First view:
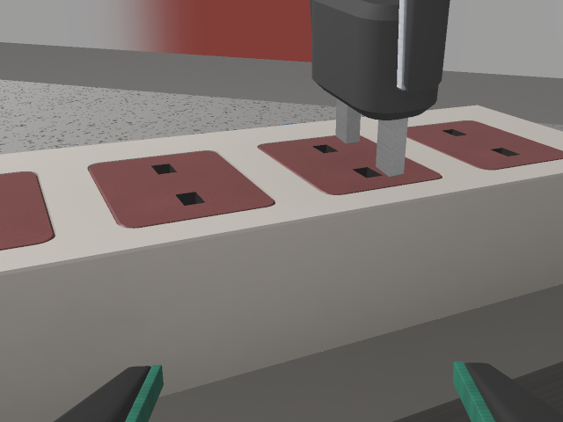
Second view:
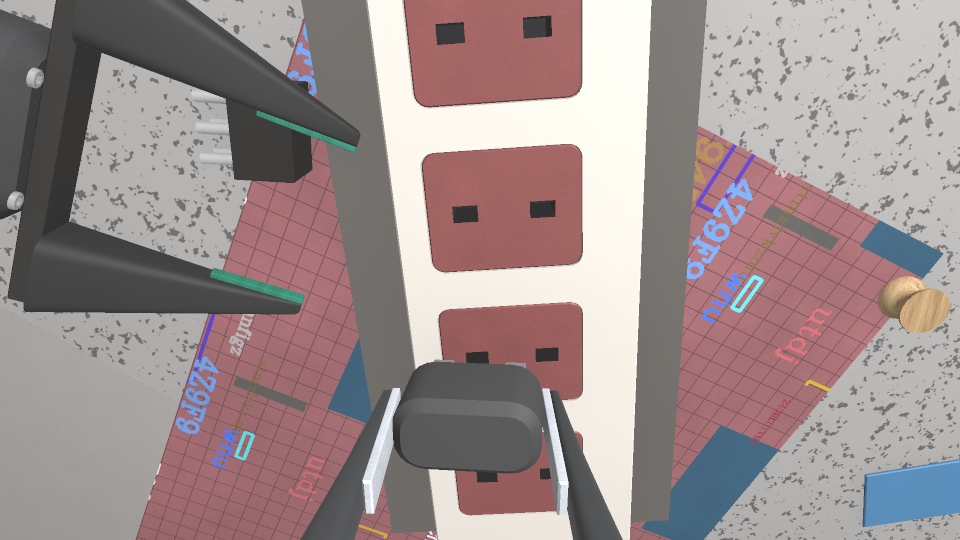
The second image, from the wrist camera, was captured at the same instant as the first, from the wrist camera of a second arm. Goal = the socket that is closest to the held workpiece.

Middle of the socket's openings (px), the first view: (345, 159)
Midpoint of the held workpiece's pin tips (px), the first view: (367, 155)
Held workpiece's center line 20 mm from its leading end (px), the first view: (370, 78)
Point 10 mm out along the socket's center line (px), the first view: (347, 124)
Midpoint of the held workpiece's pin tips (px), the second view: (480, 366)
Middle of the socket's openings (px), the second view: (512, 356)
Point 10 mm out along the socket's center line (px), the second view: (513, 374)
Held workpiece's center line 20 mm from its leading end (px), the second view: (473, 399)
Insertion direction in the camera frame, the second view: [0.01, -0.37, 0.93]
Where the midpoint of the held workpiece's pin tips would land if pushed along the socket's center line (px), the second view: (480, 359)
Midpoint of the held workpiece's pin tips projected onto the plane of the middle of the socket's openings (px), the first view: (365, 171)

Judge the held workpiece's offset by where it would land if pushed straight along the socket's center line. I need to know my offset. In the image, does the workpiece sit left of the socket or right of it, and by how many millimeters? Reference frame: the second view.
Left of it, 10.1 mm

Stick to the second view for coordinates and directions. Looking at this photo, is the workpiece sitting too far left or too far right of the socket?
It's sitting too far left.

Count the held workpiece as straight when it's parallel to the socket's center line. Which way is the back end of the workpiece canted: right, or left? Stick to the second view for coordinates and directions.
It's canted left.

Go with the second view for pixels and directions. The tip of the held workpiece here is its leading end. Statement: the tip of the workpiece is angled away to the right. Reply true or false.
true

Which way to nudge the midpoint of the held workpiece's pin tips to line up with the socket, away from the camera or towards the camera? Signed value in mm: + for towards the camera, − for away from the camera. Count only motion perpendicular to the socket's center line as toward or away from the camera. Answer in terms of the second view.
0.5

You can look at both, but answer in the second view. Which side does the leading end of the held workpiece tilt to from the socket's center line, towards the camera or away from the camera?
Away

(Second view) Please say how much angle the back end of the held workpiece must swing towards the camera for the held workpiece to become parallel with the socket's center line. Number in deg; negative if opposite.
-5

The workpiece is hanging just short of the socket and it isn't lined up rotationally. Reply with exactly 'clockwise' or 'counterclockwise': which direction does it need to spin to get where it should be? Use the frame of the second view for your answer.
counterclockwise

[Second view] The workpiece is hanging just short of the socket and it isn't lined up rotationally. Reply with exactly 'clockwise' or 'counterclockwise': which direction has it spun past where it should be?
clockwise

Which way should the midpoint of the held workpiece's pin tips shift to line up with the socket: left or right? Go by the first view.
Left

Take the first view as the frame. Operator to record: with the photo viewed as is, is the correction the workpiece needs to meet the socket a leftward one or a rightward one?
Leftward
